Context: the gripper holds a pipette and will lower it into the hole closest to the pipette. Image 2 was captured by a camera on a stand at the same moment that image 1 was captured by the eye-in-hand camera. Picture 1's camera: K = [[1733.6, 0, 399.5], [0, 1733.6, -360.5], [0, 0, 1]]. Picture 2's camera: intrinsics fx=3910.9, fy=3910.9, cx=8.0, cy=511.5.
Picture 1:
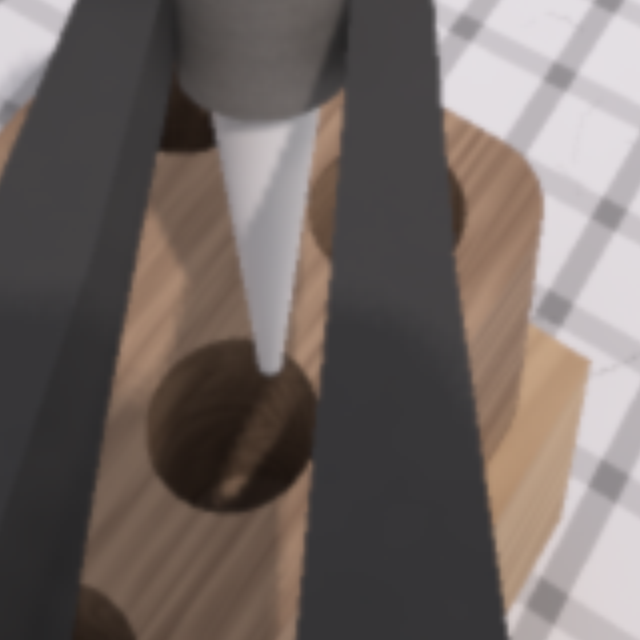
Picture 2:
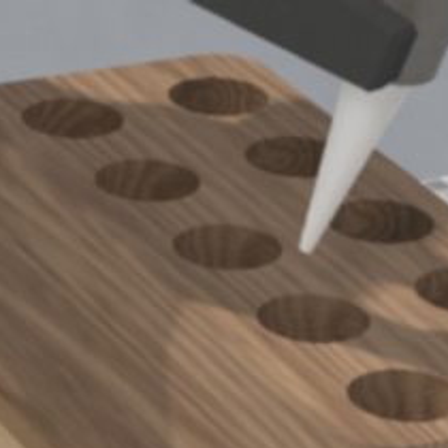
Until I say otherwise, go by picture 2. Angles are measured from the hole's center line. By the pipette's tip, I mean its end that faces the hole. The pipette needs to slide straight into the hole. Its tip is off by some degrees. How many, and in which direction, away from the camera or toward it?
8 degrees, away from the camera.
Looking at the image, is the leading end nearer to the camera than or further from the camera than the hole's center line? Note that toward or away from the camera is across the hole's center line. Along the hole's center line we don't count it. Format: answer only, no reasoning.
nearer
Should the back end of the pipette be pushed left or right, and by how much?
Left, 16°
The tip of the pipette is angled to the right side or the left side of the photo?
It is angled to the left side.
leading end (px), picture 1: [270, 364]
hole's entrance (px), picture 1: [233, 423]
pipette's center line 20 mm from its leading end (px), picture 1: [267, 209]
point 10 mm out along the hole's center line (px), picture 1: [227, 380]
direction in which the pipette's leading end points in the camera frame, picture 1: [-0.02, 0.91, 0.42]
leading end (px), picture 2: [305, 248]
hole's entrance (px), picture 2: [313, 318]
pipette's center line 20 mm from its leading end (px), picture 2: [349, 146]
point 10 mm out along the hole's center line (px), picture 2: [317, 261]
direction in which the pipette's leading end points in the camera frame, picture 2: [-0.29, 0.75, 0.59]
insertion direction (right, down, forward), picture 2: [-0.04, 0.88, 0.48]
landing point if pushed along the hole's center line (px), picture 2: [299, 327]
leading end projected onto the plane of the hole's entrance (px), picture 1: [275, 425]
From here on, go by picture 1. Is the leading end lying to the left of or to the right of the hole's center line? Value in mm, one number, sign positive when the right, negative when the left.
4.3
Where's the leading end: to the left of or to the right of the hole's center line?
right
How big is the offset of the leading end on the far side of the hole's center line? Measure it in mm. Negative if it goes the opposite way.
-0.9
